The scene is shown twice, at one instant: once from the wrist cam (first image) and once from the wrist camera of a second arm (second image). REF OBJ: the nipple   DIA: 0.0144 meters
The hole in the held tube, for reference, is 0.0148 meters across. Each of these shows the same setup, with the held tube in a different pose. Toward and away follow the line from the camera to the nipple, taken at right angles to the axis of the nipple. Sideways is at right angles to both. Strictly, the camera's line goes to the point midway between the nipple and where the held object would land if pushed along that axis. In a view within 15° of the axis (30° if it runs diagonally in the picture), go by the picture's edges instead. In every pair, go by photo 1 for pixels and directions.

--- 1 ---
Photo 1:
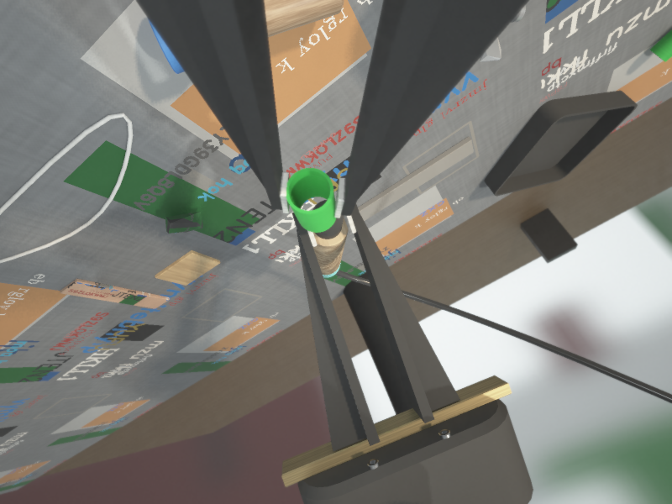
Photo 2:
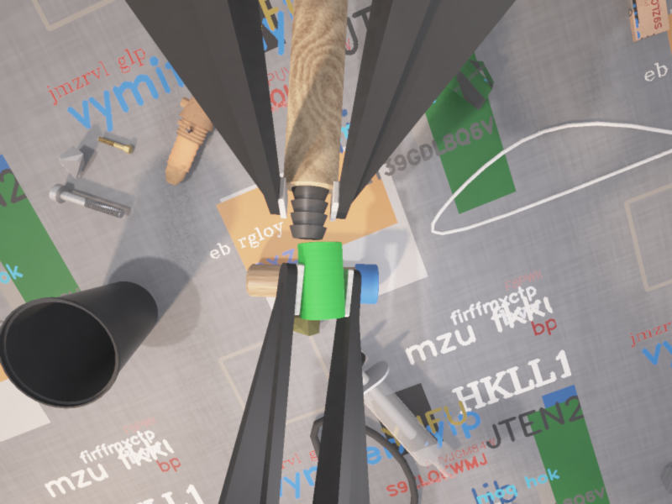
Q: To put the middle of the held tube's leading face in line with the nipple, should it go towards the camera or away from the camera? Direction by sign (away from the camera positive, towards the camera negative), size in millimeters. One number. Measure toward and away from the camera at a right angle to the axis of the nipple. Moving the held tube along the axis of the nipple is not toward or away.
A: +1.2
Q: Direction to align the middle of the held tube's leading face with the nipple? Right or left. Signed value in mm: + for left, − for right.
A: -4.6
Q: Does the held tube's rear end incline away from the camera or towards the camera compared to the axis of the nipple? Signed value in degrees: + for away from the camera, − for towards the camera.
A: -2

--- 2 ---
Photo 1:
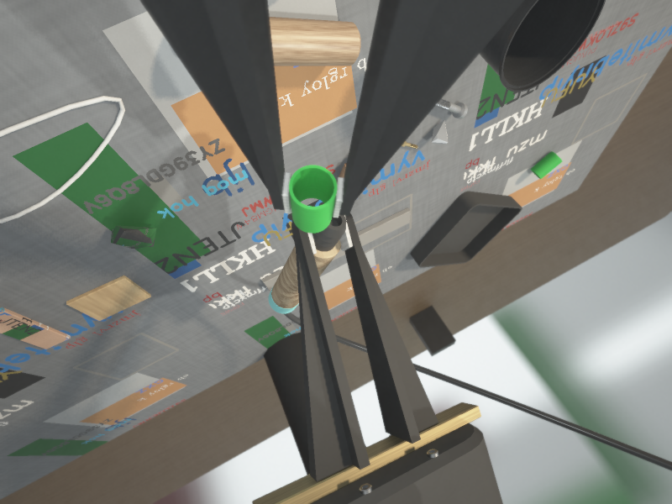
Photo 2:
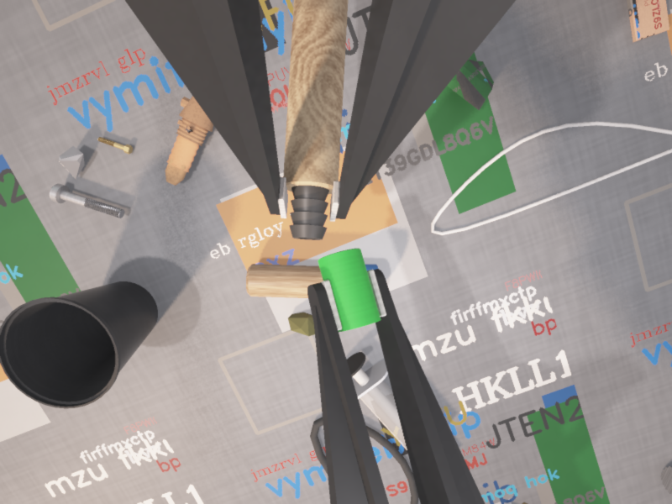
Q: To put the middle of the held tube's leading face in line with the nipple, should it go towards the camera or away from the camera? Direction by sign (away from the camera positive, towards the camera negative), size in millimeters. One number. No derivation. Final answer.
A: +7.8
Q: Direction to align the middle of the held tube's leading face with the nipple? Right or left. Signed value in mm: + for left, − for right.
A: -9.7
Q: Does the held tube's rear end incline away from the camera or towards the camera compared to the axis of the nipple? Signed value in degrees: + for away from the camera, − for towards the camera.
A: -18

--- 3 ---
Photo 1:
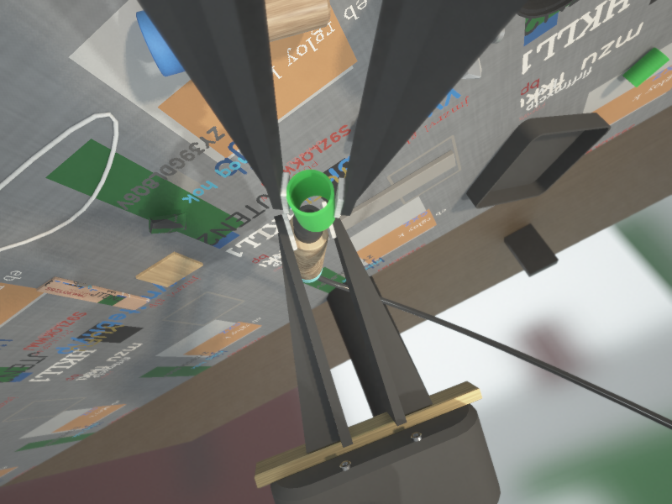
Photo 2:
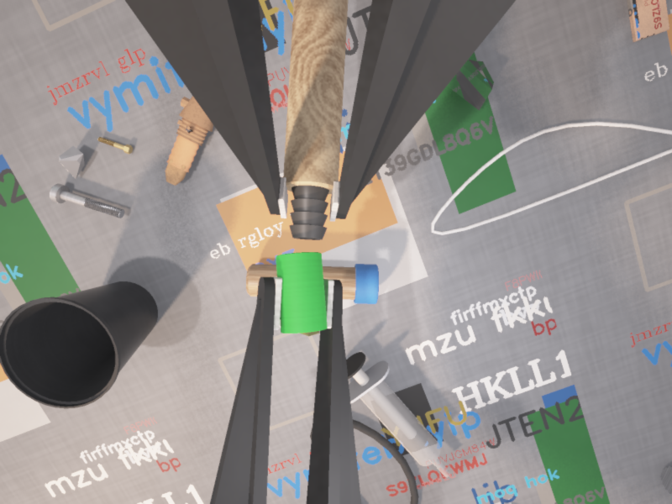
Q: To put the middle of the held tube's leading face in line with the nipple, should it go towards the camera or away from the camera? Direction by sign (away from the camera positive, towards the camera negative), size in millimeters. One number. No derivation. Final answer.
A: +0.4
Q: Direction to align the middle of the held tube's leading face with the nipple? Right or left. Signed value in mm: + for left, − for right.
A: +3.3
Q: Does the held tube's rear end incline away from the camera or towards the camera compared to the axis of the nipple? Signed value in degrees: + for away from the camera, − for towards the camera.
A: -6

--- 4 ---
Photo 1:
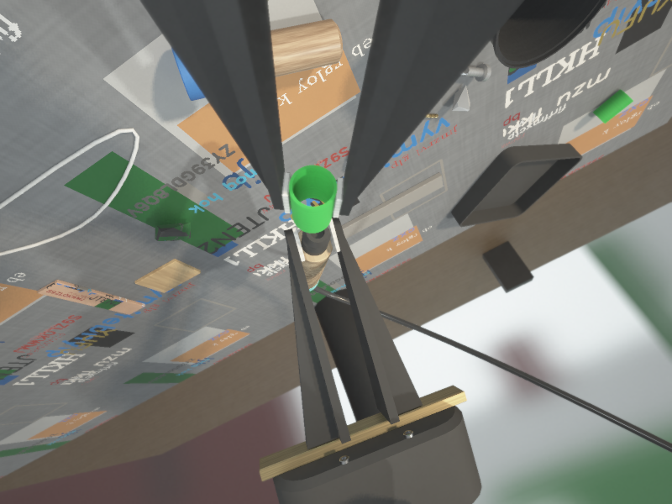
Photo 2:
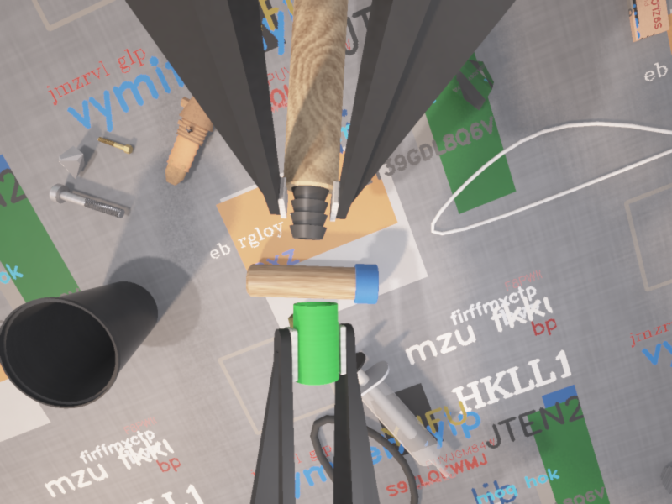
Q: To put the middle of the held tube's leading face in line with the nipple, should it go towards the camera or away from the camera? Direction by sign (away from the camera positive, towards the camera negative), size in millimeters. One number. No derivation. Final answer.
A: +1.6
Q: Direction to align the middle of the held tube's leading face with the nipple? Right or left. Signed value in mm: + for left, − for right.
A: -4.1
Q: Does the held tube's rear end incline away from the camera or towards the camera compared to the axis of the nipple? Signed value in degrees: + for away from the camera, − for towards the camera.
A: -2
